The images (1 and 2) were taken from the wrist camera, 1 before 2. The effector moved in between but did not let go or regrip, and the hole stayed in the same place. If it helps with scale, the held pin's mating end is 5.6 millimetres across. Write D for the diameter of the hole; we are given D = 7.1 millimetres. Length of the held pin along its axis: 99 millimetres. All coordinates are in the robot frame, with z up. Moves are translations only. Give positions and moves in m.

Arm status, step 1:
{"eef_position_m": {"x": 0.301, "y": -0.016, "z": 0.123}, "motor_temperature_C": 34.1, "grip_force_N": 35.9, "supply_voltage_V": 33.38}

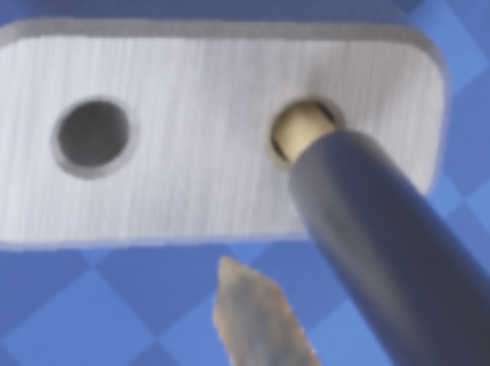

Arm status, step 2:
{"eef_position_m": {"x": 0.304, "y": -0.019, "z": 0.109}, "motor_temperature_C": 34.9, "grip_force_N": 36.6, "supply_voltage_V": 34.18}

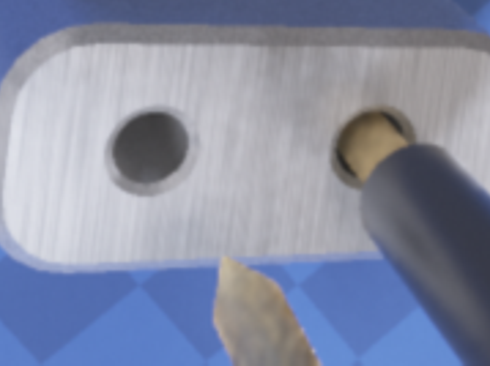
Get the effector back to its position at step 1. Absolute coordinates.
{"x": 0.301, "y": -0.016, "z": 0.123}

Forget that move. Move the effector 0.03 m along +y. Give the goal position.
{"x": 0.304, "y": 0.011, "z": 0.109}
